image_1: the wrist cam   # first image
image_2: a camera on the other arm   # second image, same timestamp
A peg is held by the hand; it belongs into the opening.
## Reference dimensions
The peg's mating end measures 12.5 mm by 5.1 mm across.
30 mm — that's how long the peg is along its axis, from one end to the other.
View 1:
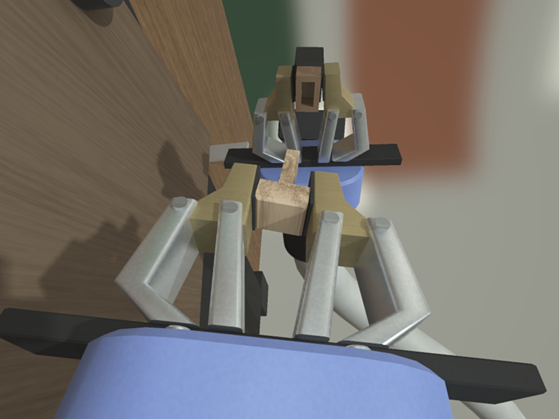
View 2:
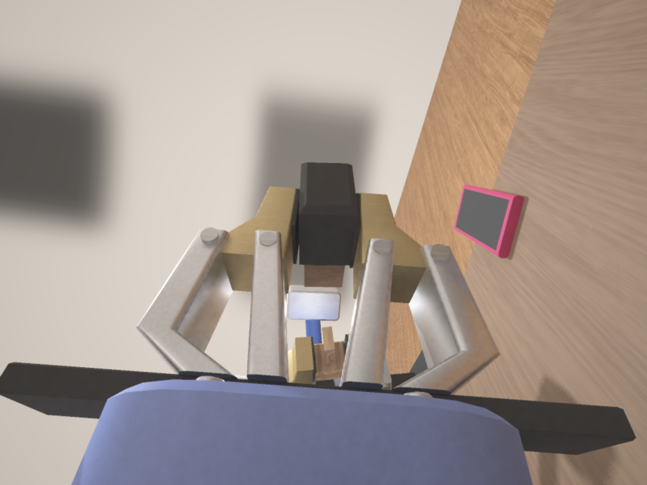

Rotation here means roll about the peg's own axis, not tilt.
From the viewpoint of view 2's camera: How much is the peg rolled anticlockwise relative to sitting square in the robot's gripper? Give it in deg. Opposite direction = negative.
0
